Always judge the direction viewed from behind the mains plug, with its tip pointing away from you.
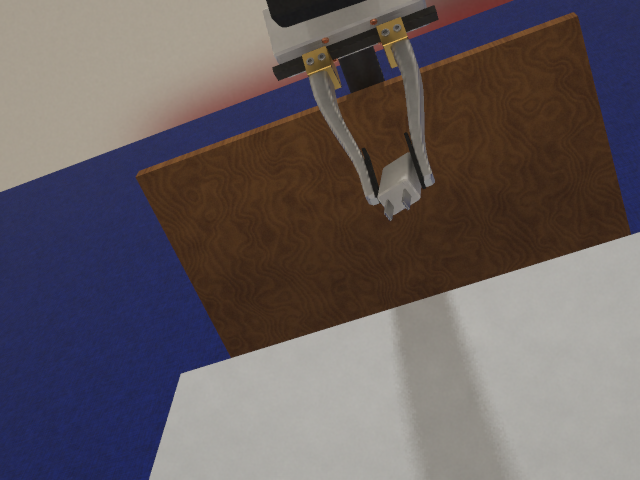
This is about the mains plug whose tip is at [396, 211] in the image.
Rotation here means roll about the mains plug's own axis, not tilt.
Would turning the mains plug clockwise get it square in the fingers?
No

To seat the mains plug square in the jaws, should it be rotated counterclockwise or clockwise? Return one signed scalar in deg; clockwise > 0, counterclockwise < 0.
-17

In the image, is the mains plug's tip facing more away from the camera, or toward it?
Toward
